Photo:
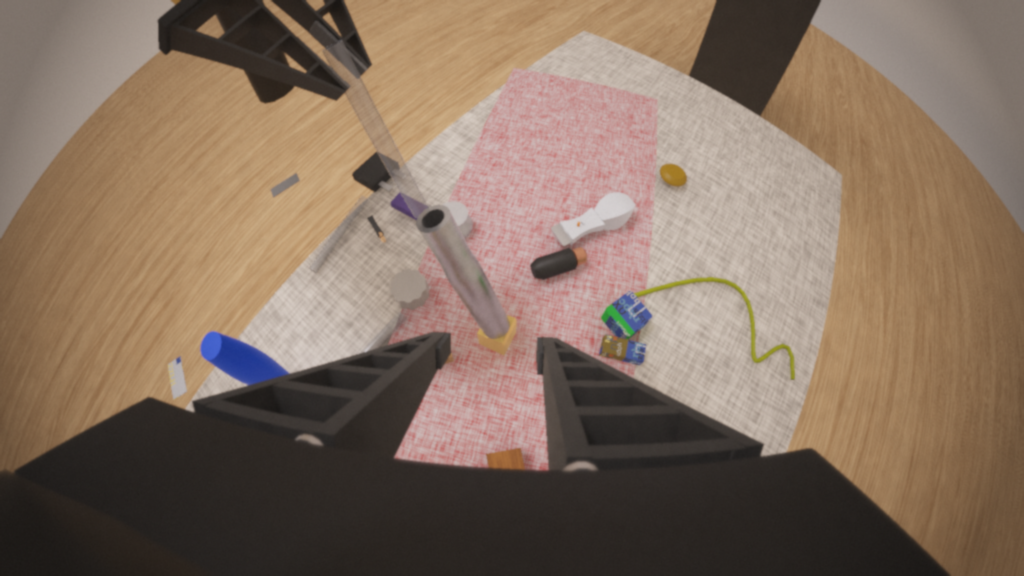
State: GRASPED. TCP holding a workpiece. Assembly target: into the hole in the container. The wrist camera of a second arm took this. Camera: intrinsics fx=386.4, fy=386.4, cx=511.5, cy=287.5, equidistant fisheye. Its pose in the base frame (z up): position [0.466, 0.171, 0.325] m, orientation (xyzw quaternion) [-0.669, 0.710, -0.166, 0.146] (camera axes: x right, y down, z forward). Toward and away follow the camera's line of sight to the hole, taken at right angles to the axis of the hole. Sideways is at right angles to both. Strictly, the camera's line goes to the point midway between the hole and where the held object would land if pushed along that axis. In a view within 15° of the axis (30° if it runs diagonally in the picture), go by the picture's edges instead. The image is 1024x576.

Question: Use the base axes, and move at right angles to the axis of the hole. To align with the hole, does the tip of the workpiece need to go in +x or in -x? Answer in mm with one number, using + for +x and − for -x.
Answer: -1.8
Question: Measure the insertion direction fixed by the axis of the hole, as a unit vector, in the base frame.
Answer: [-0.13, -0.23, -0.96]
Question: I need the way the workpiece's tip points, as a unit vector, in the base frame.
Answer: [-0.22, -0.25, -0.94]
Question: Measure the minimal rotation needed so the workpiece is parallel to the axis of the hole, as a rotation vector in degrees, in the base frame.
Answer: [1, -5, 1]
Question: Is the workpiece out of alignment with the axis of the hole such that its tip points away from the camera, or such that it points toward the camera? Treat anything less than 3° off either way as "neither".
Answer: Toward
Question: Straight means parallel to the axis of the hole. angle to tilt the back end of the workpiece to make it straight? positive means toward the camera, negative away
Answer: +5°
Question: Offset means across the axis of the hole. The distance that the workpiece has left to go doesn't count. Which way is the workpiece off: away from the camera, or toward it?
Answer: away
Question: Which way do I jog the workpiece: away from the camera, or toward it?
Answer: toward
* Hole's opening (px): [432, 218]
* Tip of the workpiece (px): [421, 211]
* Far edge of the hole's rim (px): [428, 211]
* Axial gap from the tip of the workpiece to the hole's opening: 4.9 mm
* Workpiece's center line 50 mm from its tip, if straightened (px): [380, 140]
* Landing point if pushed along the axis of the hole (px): [425, 217]
